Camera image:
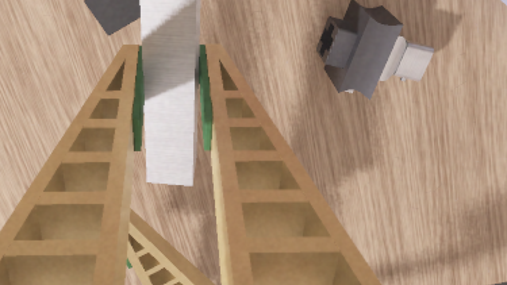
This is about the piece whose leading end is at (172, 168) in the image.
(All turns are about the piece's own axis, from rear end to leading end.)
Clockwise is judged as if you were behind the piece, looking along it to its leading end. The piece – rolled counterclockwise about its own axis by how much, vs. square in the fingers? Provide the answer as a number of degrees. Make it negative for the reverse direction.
-7
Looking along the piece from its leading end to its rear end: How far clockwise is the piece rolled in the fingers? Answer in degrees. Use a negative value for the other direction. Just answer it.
-7
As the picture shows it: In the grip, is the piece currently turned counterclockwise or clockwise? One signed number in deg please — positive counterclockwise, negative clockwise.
-7
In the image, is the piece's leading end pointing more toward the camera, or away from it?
Away
